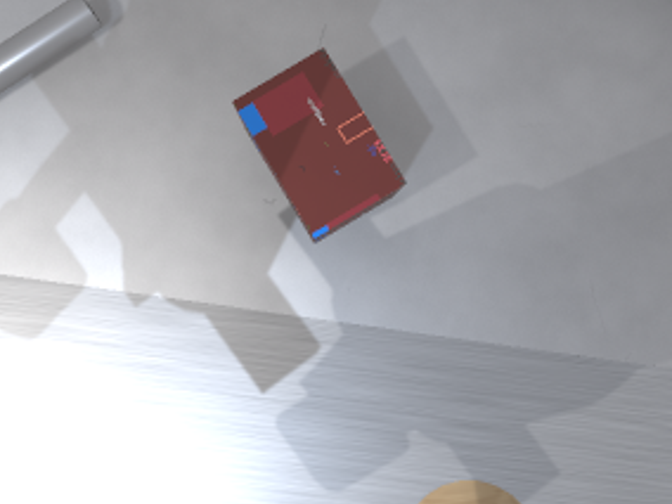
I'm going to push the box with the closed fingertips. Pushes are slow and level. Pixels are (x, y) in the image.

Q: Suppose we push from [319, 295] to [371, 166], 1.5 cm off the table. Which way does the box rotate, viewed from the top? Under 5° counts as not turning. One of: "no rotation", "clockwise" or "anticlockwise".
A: anticlockwise
